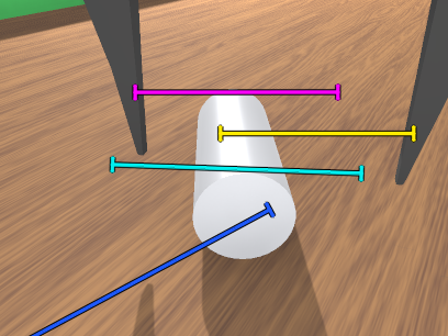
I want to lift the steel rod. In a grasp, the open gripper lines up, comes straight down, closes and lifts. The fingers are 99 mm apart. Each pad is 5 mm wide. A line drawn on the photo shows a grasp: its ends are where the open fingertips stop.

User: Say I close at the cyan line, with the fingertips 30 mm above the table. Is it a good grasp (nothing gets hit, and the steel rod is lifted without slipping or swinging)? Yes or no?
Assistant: No
